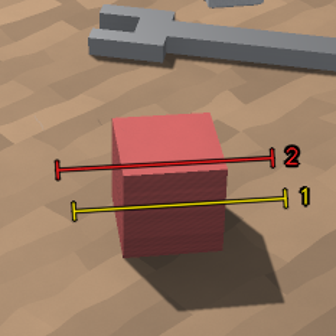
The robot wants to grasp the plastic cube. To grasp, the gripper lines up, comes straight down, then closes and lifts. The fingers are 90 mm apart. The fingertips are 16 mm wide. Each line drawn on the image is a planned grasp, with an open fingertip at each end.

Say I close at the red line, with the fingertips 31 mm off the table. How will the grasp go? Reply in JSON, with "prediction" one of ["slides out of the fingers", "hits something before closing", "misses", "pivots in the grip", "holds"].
{"prediction": "holds"}
